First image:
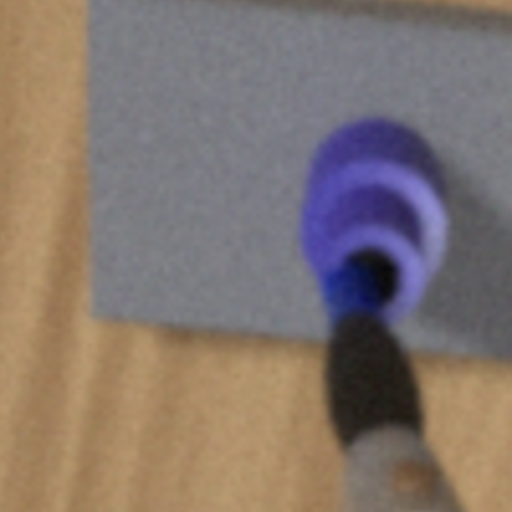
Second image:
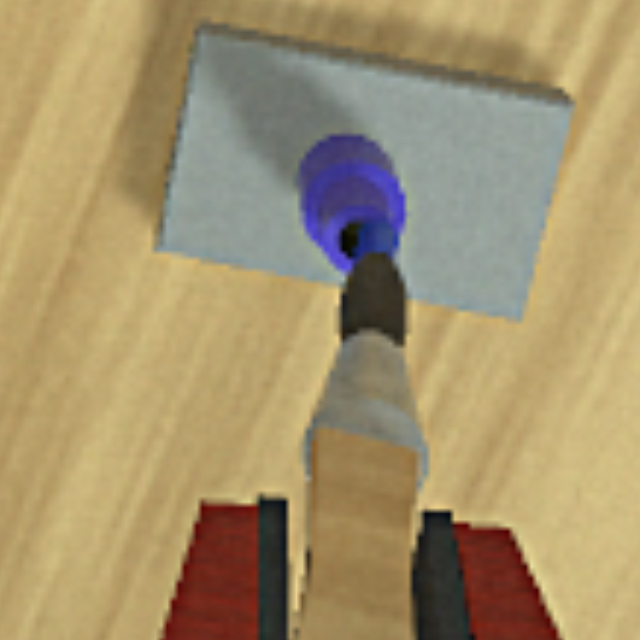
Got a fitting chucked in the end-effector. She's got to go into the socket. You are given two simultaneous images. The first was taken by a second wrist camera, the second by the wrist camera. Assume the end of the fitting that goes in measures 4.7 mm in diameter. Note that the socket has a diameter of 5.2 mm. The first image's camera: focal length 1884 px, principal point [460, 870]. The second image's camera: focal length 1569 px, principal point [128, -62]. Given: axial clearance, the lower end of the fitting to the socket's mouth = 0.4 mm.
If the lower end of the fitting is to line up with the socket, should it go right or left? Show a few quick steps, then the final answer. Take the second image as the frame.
Leading end at [377, 237], socket at [360, 240]
Gap along the axis ≈ 0.4 mm
Pushed straight in, it lands at [377, 235]
Its miss has a component of 17.4 px right
Scale that way ≈ 8.57 px/mm
Offset = 17.4 / 8.57 = 2.0 mm
So: Left
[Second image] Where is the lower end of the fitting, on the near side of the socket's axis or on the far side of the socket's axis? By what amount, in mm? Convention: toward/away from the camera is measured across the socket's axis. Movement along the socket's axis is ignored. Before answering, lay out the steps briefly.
The second image: leading end at [377, 237], socket at [360, 240]
The first image: leading end at [348, 289], socket at [370, 278]
Let g be the gap along the axis, d the offset away from the second image's camera, and s the offset to the right in the second image
s ≈ 2.0 mm
In the second image it looks 0.0 mm out along the axis: 0.37 g + 0.93 d - 0.01 s = 0.0
In the first image it looks 1.0 mm out along the axis: 0.37 g - 0.85 d + 0.37 s = 1.0
Solving: g = 0.4 mm, d = -0.1 mm
So: Near side, 0.1 mm
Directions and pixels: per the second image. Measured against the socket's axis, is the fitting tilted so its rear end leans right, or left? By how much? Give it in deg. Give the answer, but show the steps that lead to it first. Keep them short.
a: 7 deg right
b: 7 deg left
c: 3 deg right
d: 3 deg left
Leading end at [377, 237]
50 mm back along its center line: [365, 447]
If it were straight, that would be at [434, 450]
The difference has a component of 66.1 px left
At about 11.69 px/mm, that's 66.1 / 11.69 = 5.7 mm
Its rear end leans asin(5.7 / 50) = 7° that way, so its leading end points right
So: b
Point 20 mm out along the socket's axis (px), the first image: [365, 379]
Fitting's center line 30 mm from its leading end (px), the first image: [384, 447]
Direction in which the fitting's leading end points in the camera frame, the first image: [-0.13, -0.62, 0.77]
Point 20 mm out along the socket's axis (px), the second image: [377, 310]
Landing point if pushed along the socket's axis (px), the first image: [349, 287]
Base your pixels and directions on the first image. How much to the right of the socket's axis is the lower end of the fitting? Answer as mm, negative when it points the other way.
-1.8
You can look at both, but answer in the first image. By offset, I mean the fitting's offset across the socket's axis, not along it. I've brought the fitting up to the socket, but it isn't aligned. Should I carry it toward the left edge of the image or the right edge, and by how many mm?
The right edge, 1.8 mm
